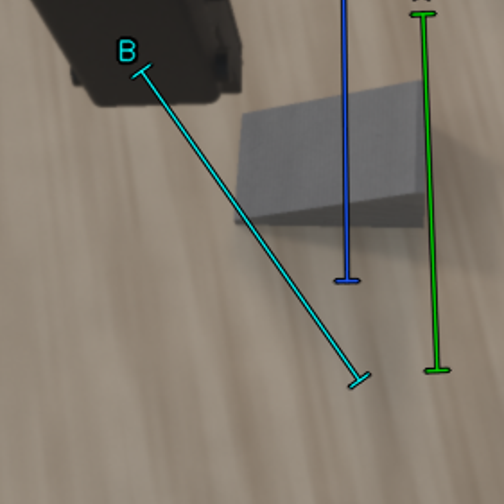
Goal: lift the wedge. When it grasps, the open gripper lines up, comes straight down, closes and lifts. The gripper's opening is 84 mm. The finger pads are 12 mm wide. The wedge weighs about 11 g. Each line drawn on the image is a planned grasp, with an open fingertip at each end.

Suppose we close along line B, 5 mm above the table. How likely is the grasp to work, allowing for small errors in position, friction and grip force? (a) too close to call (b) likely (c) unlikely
c
